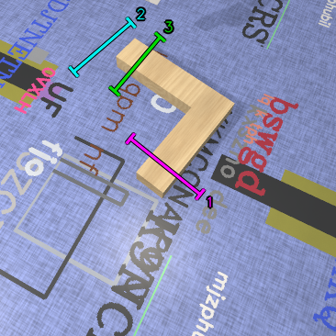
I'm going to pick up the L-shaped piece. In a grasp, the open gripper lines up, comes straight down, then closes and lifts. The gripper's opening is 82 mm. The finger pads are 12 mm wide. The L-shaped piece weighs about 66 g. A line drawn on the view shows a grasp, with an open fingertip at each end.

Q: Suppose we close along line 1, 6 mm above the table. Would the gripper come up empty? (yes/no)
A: no
